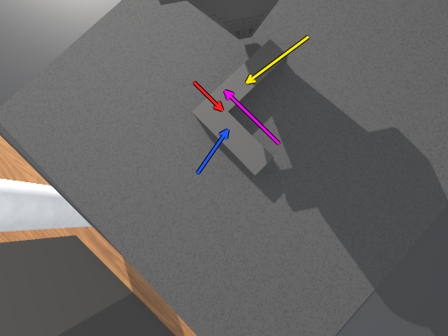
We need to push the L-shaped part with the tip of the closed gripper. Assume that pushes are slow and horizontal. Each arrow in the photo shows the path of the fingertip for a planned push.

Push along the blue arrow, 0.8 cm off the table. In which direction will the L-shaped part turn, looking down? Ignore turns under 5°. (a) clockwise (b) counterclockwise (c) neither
c
